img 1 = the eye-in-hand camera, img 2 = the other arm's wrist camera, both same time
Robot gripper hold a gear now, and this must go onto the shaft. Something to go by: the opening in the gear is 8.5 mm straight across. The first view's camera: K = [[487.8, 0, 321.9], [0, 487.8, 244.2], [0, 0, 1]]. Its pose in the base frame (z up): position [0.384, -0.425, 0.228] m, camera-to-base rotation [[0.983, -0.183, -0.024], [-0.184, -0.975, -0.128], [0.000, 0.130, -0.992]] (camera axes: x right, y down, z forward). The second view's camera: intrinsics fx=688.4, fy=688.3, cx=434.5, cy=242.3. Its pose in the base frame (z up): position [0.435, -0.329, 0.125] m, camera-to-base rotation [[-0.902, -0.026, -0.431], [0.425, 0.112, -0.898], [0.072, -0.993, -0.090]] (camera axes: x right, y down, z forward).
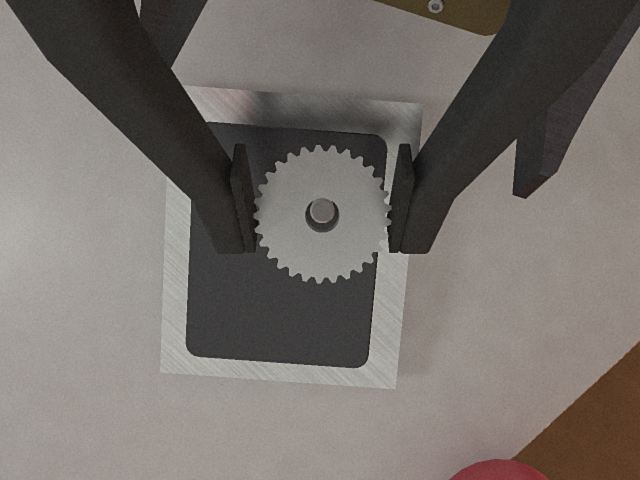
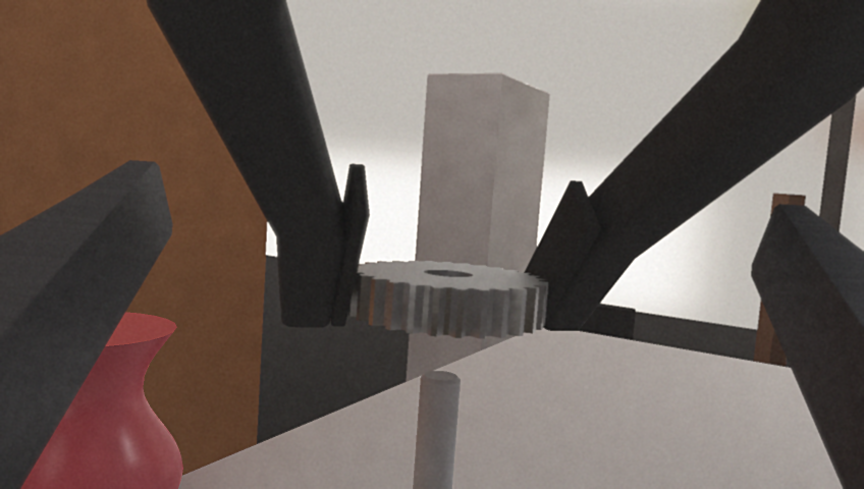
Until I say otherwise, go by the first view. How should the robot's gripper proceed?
It's lined up and straight, so push it straight on.
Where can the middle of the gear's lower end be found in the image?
(322, 213)
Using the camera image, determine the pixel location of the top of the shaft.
(322, 210)
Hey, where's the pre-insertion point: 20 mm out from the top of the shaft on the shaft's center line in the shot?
(322, 216)
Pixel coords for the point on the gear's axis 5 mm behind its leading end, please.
(322, 214)
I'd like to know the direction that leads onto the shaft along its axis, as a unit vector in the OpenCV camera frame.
[0.00, -0.13, 0.99]
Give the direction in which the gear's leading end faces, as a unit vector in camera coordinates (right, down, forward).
[0.00, -0.13, 0.99]
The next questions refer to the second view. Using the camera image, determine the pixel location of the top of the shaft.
(440, 375)
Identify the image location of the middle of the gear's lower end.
(445, 315)
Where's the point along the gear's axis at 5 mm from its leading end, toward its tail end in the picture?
(447, 286)
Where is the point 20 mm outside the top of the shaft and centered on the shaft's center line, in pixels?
(449, 260)
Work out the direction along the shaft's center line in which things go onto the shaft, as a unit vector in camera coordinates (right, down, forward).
[-0.07, 0.99, 0.09]
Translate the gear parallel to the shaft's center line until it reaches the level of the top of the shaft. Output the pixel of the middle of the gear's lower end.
(440, 375)
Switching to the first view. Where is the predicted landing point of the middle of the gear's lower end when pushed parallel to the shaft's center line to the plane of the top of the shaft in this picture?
(322, 210)
